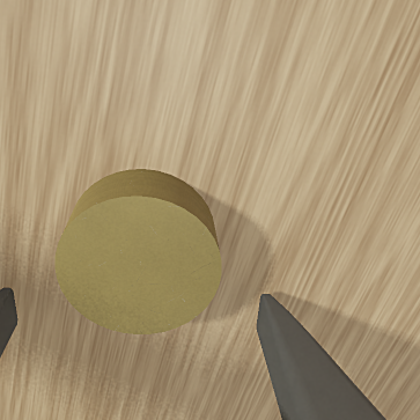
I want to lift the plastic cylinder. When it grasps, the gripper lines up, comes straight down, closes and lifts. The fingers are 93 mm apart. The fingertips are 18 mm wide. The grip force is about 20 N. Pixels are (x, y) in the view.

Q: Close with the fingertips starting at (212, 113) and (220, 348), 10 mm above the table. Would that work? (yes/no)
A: no
